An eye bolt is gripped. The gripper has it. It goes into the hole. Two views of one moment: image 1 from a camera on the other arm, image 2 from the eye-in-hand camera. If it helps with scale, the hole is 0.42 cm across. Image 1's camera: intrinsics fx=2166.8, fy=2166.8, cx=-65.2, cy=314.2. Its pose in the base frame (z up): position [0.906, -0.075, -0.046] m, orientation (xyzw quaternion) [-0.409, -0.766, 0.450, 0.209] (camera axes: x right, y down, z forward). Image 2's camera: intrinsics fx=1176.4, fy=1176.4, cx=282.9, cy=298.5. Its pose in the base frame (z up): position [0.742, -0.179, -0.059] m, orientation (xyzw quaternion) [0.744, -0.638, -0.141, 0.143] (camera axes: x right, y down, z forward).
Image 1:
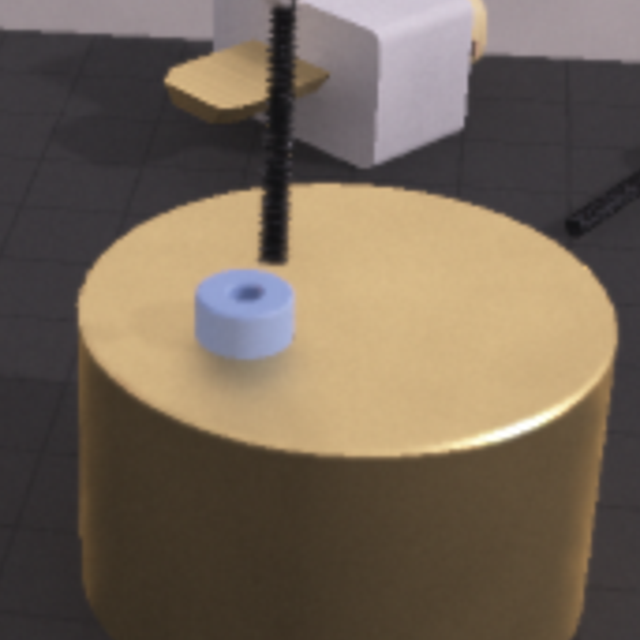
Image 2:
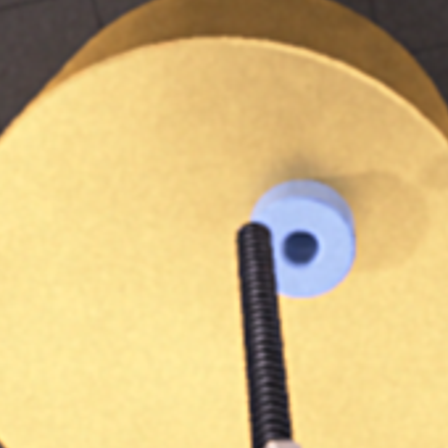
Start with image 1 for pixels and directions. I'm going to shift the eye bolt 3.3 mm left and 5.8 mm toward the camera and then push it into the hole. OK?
Not yet. That move goes the wrong way. Swing the eye bolt's rear end 20° toward the camera, pivoting on its tip. Move the eye bolt 3.3 mm left and 5.8 mm away from the camera. Then guide it straight in.
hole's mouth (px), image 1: (244, 291)
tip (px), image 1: (272, 262)
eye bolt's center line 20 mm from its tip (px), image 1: (280, 97)
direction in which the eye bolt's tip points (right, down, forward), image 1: [-0.02, 0.98, 0.18]
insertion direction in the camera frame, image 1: [0.05, 0.86, 0.51]
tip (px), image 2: (253, 234)
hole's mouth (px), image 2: (301, 249)
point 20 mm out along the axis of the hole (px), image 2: (298, 322)
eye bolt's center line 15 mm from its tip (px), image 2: (262, 334)
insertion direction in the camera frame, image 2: [0.03, -0.39, 0.92]
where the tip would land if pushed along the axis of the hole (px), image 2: (256, 211)
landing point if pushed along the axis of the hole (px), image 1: (270, 315)

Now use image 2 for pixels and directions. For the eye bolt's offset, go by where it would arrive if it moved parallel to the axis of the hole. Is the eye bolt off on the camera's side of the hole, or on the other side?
the camera's side

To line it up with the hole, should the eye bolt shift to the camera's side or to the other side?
the other side
